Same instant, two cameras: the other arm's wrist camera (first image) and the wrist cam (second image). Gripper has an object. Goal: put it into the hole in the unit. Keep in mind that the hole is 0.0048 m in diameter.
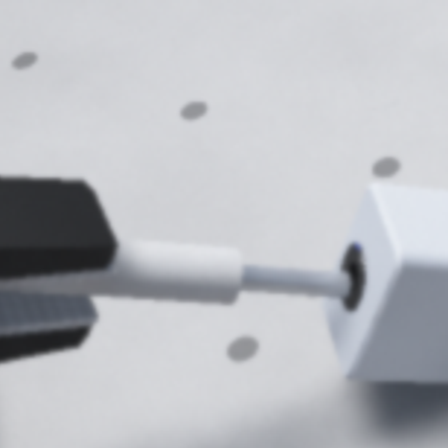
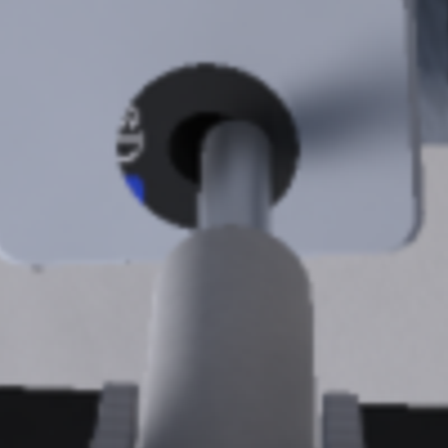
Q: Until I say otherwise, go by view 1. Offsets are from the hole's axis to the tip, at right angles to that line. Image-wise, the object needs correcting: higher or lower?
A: Higher
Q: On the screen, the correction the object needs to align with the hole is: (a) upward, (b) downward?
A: (a) upward
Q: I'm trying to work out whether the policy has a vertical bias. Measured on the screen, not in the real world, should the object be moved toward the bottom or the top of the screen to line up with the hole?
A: Top
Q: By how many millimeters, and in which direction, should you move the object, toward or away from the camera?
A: 1.1 mm toward the camera
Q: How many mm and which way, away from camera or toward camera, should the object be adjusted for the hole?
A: 1.1 mm toward the camera.
